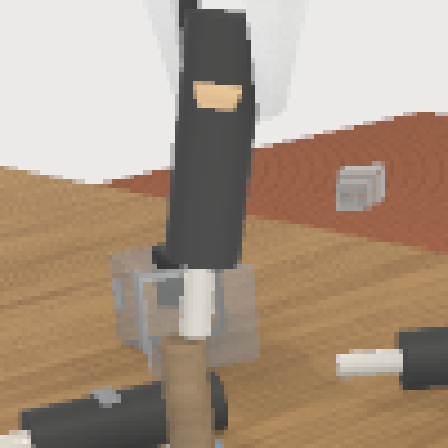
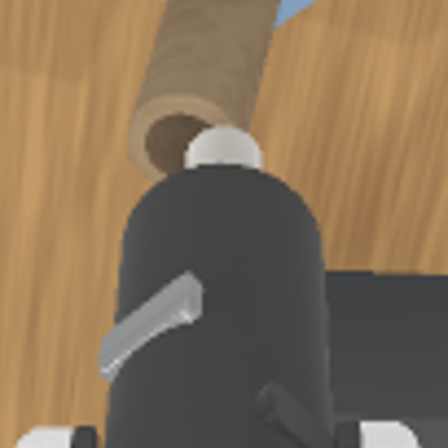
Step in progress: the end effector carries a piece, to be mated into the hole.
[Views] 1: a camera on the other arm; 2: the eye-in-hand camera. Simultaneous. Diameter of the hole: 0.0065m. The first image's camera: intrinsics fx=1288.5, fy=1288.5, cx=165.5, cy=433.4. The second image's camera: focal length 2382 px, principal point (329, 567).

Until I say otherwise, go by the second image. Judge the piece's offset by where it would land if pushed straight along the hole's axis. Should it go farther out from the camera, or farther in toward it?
Farther out from the camera, 1.1 mm.
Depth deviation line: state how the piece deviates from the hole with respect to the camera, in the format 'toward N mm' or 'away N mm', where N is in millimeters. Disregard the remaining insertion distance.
toward 1.1 mm
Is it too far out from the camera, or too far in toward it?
Too far in toward the camera, 1.1 mm.
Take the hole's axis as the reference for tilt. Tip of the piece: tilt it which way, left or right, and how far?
6.0° to the right
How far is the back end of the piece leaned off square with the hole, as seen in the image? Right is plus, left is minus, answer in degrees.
6.0°
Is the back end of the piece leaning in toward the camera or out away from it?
toward
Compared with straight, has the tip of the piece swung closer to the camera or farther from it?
farther
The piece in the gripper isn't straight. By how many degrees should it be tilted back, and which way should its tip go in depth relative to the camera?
8.9°, tip toward the camera
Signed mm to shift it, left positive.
3.3 mm
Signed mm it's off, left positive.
-3.3 mm
